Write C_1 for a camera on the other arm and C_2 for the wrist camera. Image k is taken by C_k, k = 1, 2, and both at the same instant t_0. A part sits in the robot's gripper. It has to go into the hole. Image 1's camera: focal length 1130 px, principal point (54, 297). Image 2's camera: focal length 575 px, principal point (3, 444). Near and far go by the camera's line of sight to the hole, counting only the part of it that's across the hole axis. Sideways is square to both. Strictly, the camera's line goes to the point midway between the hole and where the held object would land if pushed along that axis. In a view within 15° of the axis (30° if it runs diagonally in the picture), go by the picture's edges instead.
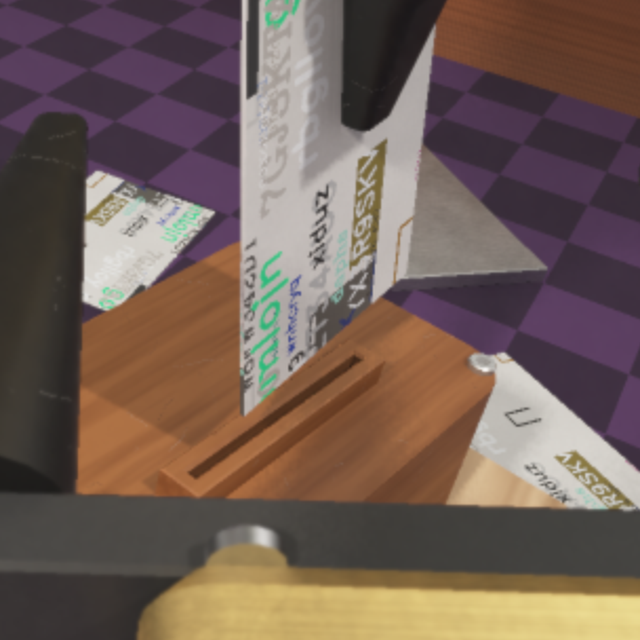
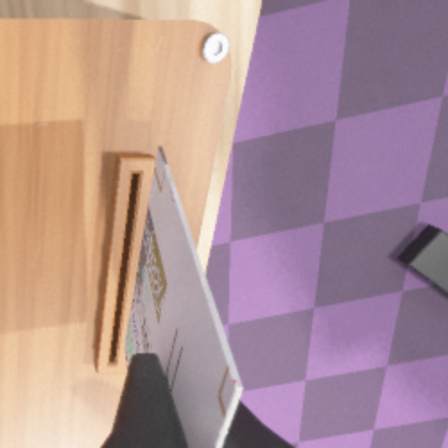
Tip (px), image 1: (328, 340)
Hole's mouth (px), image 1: (281, 409)
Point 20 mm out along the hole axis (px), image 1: (303, 327)
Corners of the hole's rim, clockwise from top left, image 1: (188, 469), (353, 352), (361, 357), (197, 475)
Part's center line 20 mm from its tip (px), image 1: (333, 257)
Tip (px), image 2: (140, 258)
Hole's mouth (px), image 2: (123, 278)
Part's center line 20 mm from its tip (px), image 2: (148, 299)
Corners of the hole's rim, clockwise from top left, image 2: (132, 174), (140, 174), (115, 363), (109, 363)
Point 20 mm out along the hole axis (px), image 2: (137, 304)
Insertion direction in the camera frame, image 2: [-0.02, -0.58, 0.81]
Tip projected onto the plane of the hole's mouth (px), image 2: (130, 243)
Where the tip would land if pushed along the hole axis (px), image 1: (313, 391)
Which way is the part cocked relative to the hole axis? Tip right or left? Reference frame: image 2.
Right
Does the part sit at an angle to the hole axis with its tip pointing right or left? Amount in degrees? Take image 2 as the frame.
10° right
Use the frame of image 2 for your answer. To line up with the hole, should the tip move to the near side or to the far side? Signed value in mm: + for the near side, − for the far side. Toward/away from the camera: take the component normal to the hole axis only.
-7.3
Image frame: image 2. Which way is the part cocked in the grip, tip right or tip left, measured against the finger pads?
Right
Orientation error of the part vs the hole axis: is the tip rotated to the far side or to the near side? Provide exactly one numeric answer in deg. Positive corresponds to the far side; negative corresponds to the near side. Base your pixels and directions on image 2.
-4
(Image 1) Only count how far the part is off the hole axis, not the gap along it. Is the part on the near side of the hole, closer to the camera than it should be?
No
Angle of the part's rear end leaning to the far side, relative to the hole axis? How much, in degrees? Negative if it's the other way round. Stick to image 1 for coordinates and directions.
-6
